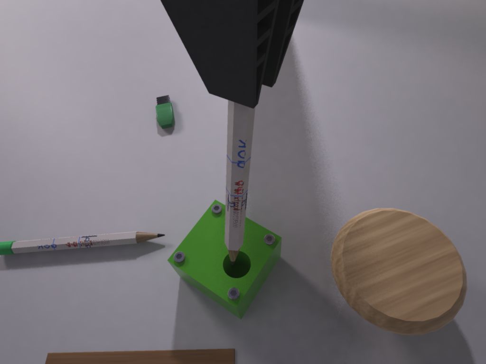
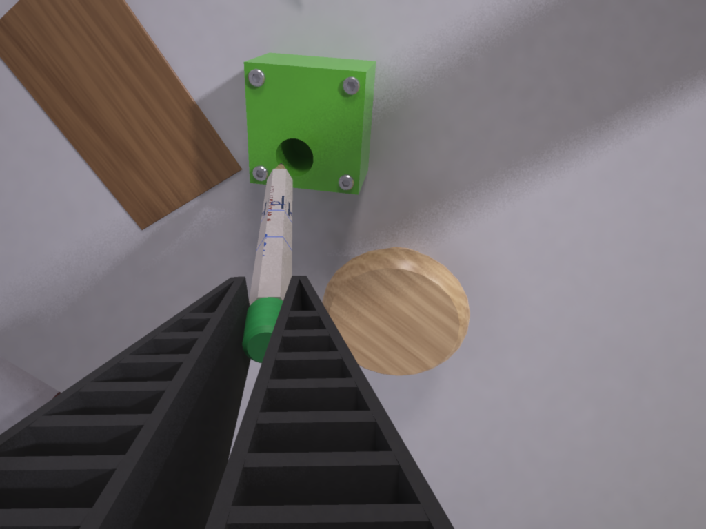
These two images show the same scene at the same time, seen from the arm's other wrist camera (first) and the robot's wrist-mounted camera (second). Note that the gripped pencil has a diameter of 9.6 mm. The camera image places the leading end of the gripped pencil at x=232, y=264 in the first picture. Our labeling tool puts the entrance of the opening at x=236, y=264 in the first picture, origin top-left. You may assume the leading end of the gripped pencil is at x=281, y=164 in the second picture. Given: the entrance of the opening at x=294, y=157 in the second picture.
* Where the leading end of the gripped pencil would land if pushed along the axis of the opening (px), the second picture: x=287, y=157
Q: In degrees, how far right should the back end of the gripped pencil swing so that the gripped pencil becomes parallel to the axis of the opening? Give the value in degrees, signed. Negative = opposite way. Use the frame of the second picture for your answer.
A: -15
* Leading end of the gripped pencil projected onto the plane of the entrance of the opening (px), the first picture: x=234, y=269
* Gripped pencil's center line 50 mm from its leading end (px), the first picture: x=235, y=206
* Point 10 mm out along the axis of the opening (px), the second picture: x=288, y=164
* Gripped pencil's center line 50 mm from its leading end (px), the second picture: x=277, y=209
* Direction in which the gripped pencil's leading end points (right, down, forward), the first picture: [-0.05, 0.71, 0.70]
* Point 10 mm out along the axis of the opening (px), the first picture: x=235, y=258
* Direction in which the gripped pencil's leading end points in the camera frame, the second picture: [-0.10, -0.47, 0.87]
